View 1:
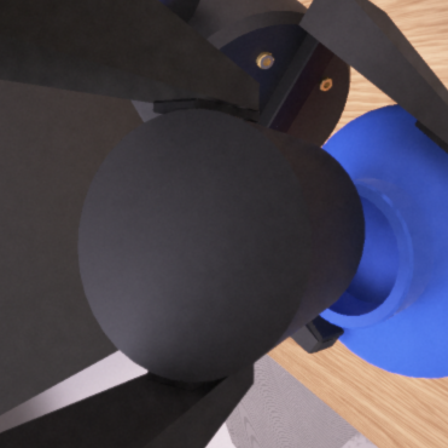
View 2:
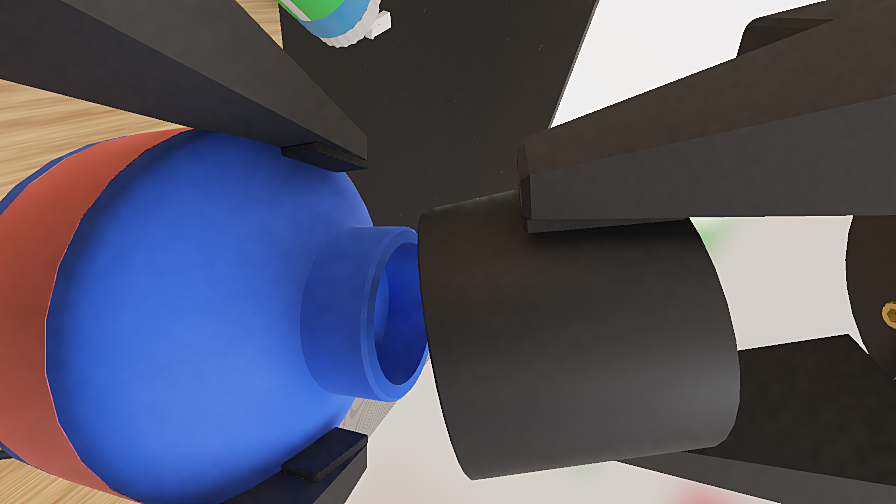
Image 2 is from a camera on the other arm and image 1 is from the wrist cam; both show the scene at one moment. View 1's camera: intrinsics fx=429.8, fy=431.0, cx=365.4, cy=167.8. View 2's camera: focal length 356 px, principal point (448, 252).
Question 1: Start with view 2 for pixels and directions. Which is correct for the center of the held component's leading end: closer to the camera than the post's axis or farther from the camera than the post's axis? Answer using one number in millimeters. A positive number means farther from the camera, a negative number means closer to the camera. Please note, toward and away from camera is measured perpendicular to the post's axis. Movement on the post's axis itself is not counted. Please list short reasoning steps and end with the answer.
View 2: leading end at (451, 333), post at (408, 311)
View 1: leading end at (275, 228), post at (344, 253)
Let g be the gap along the axis, d the offset away from view 2's camera, and s the offset downward in view 2
s ≈ 3.2 mm
In view 2 it looks 7.1 mm out along the axis: 0.92 g + 0.4 d - 0.01 s = 7.1
In view 1 it looks -8.9 mm across the axis (down is positive): 0.93 d + 0.36 s = -8.9
Solving: g = 12.5 mm, d = -10.8 mm
=> -10.8

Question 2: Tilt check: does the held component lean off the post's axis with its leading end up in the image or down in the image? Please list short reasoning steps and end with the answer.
Leading end at (451, 333)
20 mm back along its center line: (579, 309)
If it were straight, that would be at (586, 344)
The difference has a component of 34.5 px up in the image
At about 6.92 px/mm, that's 34.5 / 6.92 = 5.0 mm
Its rear end leans asin(5.0 / 20) = 14° that way, so its leading end points down in the image
=> down

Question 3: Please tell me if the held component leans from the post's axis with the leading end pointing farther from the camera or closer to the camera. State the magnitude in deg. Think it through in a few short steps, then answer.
If it were straight, the held component would be seen about 74° from end-on
It's seen about 82° from end-on
Its rear end leans 82 - 74 = 8° farther from the camera, so its leading end points closer to the camera
=> 8 degrees closer

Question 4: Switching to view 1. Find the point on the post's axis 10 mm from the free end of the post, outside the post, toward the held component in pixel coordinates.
(317, 261)

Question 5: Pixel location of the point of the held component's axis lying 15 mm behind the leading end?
(237, 234)

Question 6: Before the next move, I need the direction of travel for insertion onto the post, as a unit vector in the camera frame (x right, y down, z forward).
[0.51, 0.02, 0.86]

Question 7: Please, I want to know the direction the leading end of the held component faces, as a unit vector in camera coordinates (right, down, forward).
[0.25, 0.07, 0.97]

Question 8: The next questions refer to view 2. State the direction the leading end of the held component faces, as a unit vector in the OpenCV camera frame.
[-0.97, 0.21, 0.11]

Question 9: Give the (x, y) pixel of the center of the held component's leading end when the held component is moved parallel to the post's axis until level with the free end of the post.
(381, 327)

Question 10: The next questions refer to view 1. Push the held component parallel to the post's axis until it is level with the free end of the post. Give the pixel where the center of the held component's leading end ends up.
(311, 223)

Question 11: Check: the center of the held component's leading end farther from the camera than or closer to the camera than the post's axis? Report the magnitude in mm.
7.6 mm farther
